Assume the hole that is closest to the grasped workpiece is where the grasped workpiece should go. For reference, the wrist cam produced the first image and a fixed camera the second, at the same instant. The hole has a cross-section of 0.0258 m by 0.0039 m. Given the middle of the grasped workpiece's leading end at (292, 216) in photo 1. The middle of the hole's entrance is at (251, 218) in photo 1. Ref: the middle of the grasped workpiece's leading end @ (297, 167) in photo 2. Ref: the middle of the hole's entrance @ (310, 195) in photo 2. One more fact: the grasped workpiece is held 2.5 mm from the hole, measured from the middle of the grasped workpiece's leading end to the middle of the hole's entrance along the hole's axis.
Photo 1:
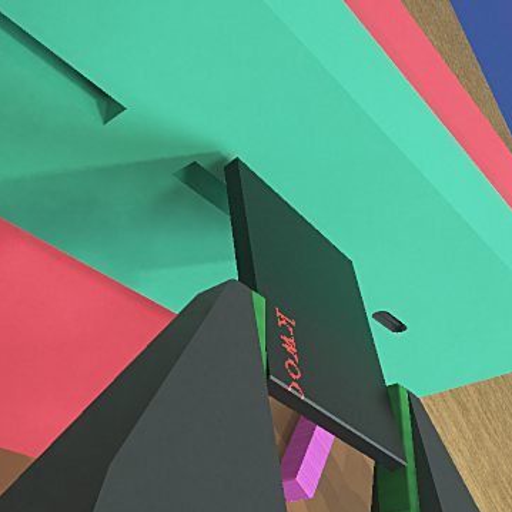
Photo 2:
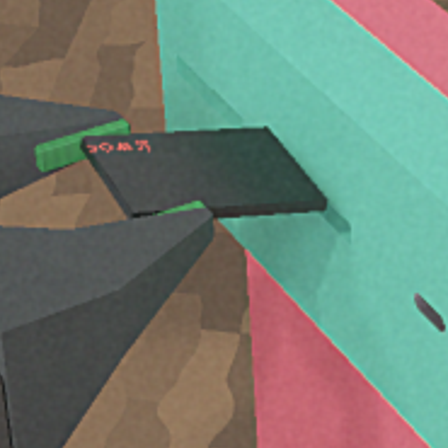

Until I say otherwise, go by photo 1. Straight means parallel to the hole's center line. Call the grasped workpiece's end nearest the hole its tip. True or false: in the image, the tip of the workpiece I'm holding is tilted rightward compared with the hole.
False
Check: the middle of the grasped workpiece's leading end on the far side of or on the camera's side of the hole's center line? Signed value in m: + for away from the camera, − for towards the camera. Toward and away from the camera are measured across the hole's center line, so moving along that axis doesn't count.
-0.0035
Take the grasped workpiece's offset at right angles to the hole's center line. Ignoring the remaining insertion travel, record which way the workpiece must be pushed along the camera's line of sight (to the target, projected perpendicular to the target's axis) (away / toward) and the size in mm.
Away, 3.5 mm
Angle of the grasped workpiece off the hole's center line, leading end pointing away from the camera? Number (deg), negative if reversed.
+12
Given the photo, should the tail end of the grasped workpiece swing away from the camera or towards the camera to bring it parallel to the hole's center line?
Away
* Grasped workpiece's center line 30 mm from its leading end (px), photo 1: (334, 413)
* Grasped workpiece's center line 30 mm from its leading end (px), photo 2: (117, 178)
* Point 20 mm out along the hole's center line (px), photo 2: (198, 232)
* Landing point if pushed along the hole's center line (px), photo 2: (311, 163)
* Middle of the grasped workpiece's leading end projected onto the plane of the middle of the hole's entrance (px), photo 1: (292, 200)
